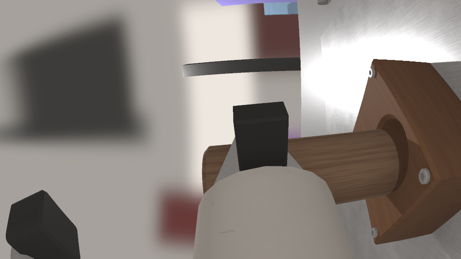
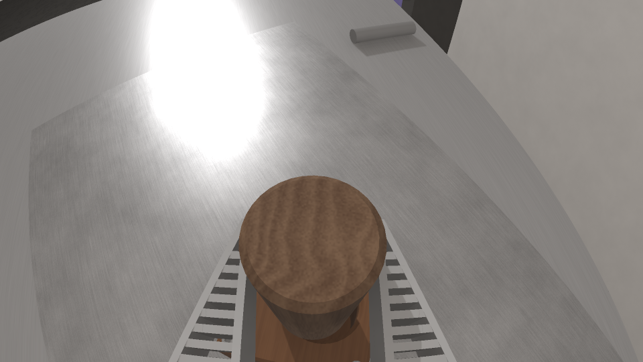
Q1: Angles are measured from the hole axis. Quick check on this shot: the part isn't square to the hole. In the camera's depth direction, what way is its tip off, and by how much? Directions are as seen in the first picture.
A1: Away from the camera, 4.2°

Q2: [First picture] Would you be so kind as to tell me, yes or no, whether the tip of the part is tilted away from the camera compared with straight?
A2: Yes

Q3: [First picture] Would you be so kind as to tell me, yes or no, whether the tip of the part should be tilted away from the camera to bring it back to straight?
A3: No

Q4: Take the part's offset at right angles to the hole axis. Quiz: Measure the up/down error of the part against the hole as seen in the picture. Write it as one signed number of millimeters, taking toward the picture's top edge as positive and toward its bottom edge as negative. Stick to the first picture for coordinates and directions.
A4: -4 mm

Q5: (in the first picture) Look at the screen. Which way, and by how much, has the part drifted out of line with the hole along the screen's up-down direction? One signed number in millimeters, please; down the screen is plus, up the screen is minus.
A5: +4 mm

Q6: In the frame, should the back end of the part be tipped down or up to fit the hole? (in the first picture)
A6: up

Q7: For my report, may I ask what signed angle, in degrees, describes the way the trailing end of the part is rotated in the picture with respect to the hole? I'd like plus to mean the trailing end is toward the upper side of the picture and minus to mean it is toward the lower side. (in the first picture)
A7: -4.2°

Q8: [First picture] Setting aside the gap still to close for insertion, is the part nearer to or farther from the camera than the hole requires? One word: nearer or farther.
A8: farther
